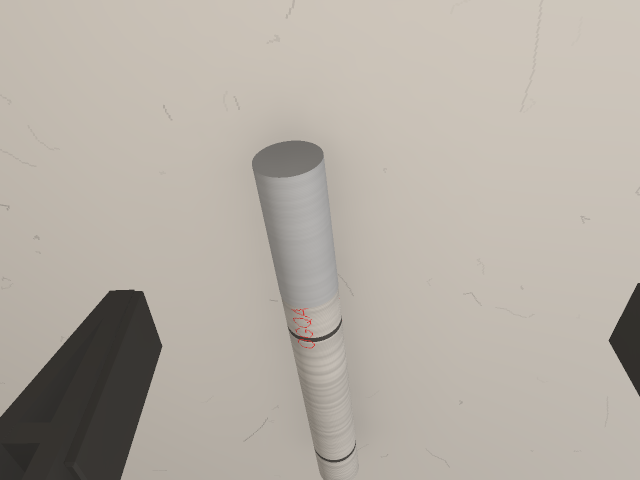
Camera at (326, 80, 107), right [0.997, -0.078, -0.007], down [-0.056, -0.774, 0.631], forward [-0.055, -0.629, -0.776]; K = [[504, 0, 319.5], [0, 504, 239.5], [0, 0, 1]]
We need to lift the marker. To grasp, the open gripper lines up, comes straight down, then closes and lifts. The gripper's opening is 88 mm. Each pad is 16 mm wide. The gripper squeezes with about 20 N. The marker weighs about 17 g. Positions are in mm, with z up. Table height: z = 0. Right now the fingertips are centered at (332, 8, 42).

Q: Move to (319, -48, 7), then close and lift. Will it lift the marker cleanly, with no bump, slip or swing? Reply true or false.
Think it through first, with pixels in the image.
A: Open fingertips: (192, 359) and (473, 355)
Their height above the table: 7 mm
Way in: clear.
The fingers overlap it by 9 mm from their tips.
Width at the pads: 16 mm
Once gripped, the pads press on it head-on.
Weight: about 17 g
Center of mass: (320, 354), 3 mm horizontally from the middle of where it's gripped
The pads can hold that.
Answer: true

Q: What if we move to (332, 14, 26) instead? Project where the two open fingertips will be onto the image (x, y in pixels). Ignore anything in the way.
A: (166, 245) and (594, 237)
